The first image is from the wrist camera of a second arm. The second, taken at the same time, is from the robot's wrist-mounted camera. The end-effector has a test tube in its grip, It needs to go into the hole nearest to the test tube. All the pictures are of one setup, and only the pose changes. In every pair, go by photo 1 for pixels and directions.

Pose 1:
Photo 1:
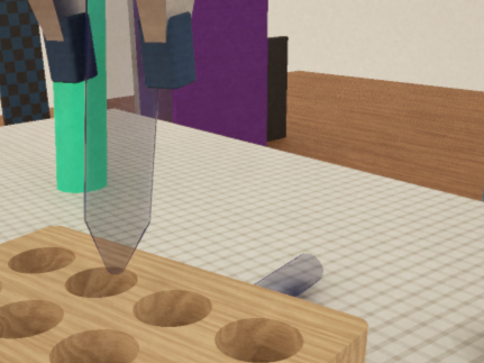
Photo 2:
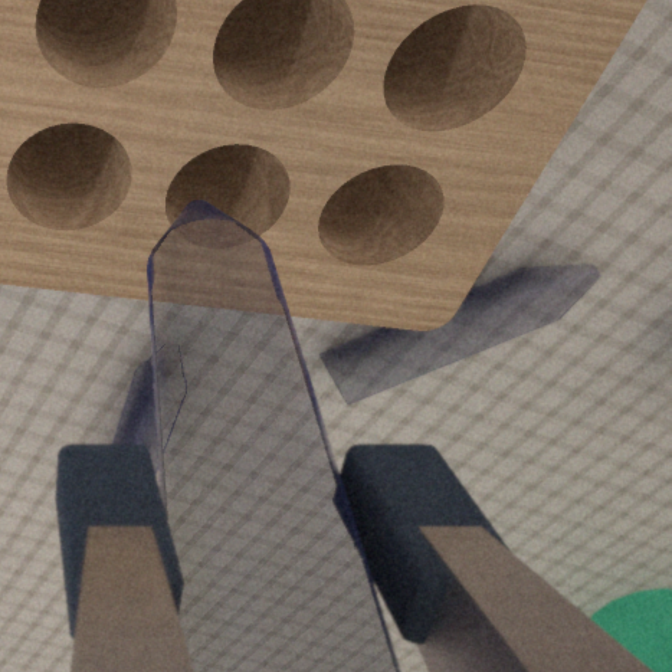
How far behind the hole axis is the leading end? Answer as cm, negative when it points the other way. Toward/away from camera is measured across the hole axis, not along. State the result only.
-0.47
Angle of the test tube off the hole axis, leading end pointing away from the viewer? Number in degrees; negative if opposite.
6
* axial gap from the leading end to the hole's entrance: 0.50 cm

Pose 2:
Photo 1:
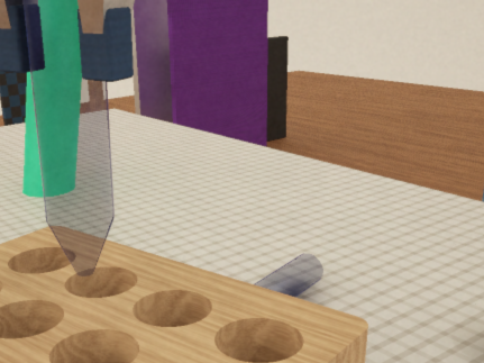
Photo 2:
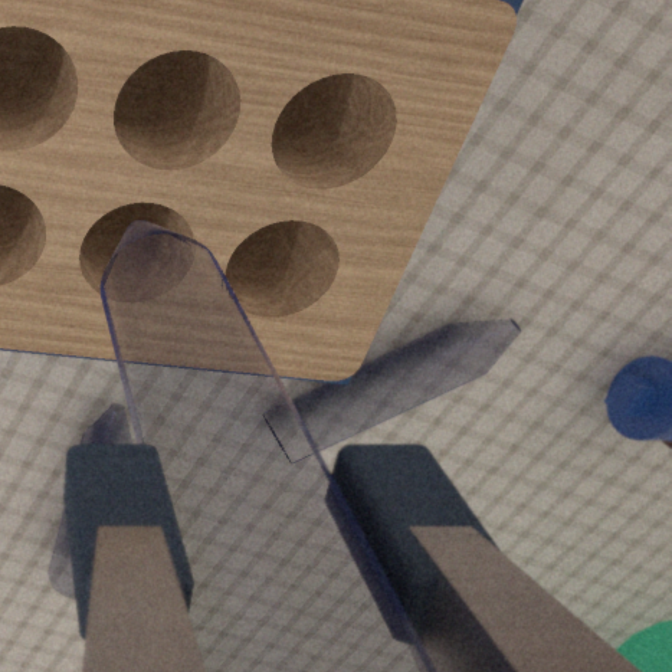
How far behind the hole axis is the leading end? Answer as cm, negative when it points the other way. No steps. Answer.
-0.77
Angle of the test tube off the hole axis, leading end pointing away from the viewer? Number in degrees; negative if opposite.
1
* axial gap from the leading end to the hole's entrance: 0.67 cm
